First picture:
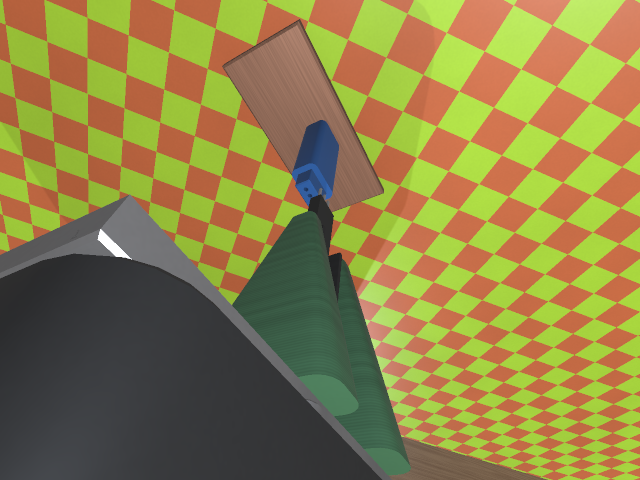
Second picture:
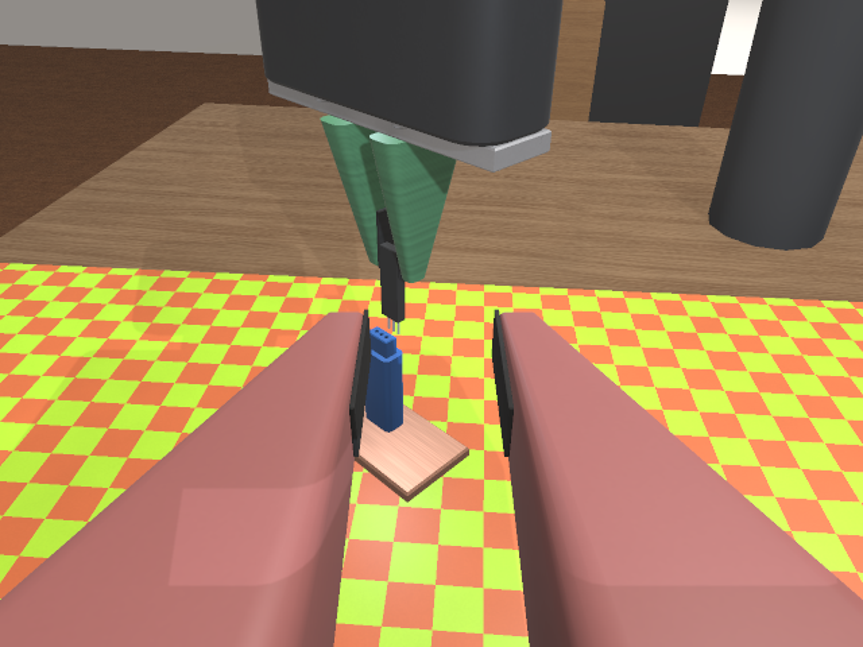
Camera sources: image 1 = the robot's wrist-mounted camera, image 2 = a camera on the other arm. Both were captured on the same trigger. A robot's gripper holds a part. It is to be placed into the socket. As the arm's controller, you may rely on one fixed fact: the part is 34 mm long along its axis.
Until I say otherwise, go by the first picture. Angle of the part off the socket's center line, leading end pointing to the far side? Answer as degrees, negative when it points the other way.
0
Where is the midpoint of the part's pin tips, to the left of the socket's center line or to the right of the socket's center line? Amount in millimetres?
4.5 mm right
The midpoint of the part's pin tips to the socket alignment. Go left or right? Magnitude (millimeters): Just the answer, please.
4.5 mm left
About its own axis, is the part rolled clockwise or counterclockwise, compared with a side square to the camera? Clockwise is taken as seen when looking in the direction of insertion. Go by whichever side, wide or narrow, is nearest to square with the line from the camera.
Counterclockwise
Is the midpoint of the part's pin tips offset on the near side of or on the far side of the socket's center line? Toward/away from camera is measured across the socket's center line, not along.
Near side
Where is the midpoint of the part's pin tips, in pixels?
(324, 195)
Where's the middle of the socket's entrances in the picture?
(309, 195)
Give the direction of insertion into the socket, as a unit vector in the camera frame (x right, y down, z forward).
[0.11, -0.64, 0.76]
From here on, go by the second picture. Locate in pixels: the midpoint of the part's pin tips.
(393, 330)
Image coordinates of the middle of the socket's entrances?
(381, 334)
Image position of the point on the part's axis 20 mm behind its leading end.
(392, 282)
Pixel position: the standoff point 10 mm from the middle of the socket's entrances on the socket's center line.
(380, 310)
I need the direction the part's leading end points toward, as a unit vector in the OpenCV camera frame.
[-0.01, 0.83, 0.56]
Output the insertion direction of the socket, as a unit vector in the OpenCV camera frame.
[-0.01, 0.83, 0.56]
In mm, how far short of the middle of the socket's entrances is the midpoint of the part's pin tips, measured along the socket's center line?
0.2 mm
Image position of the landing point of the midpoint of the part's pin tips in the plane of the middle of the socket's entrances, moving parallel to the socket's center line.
(393, 331)
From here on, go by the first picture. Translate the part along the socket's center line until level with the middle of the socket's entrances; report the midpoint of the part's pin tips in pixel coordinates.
(324, 195)
